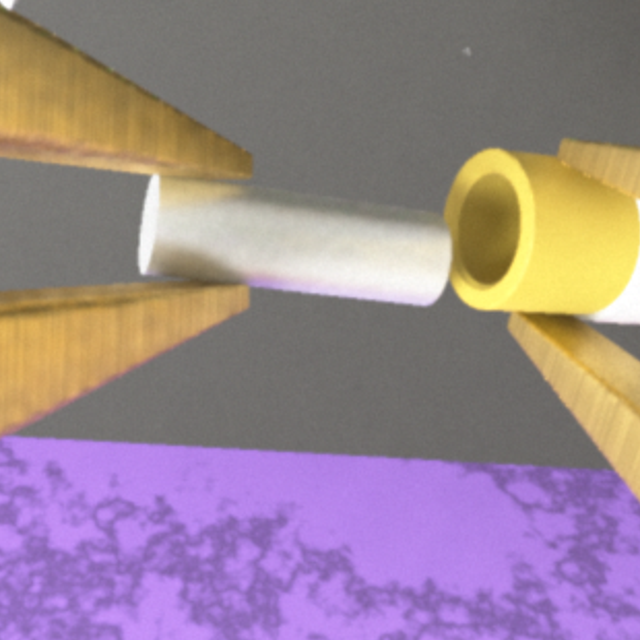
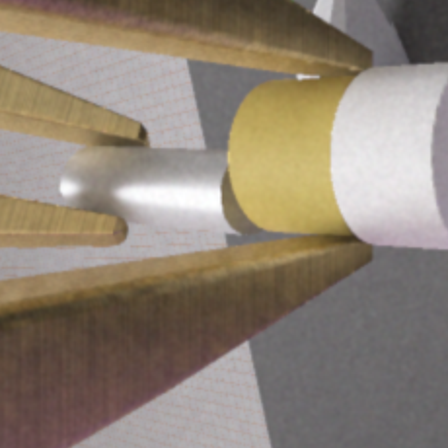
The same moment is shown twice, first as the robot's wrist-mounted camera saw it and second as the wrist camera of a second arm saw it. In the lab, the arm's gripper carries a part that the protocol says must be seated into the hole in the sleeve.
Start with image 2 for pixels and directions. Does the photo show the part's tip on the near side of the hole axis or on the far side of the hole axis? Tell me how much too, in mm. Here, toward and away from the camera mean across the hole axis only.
Far side, 3 mm
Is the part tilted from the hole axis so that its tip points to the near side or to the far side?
Near side
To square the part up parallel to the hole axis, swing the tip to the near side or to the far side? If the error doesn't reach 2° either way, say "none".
Far side
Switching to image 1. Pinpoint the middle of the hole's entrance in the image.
[483, 228]
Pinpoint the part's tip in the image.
[428, 258]
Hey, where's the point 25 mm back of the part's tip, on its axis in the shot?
[320, 244]
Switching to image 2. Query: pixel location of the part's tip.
[251, 192]
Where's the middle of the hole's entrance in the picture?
[278, 155]
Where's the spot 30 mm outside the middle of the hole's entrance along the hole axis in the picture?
[181, 155]
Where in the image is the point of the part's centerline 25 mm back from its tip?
[180, 188]
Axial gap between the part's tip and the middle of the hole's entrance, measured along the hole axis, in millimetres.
10 mm
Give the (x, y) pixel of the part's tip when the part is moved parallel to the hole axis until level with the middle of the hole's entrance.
[284, 193]
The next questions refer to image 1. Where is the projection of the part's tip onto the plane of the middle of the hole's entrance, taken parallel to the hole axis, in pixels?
[467, 261]
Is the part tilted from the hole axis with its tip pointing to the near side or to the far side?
Near side
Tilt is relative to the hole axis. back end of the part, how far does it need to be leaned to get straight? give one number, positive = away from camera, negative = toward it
-4°
